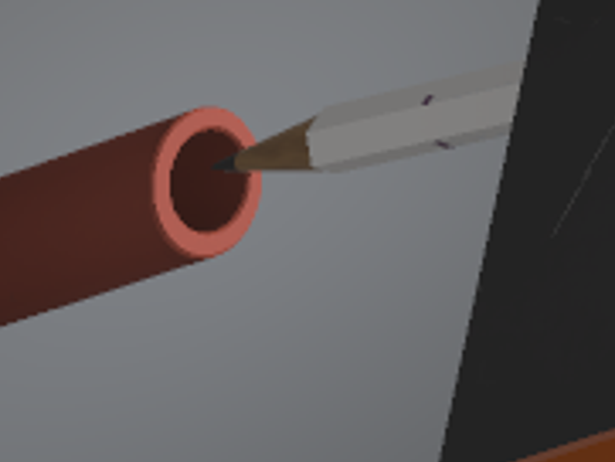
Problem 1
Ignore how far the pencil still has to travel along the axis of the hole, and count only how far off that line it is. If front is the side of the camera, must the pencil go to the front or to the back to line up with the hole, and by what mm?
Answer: To the back, 7.0 mm.

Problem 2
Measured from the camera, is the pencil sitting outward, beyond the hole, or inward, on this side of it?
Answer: Inward

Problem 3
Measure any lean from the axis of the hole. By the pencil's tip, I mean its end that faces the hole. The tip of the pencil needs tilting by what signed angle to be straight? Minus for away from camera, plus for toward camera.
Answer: +3.0°

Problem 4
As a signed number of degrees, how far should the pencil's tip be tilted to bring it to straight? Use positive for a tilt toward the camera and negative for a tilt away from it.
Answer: +3.0°

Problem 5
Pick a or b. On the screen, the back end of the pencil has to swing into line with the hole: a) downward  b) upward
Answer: b
